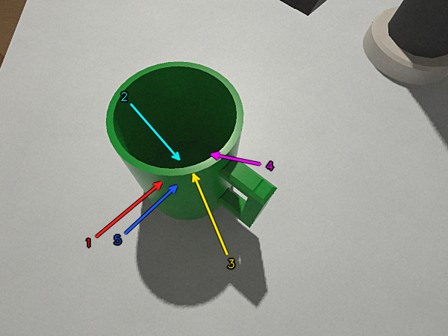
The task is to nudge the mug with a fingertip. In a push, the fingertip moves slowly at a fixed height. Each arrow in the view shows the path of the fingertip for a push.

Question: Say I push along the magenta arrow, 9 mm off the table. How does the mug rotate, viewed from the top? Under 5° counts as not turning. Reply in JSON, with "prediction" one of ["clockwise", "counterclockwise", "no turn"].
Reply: {"prediction": "counterclockwise"}
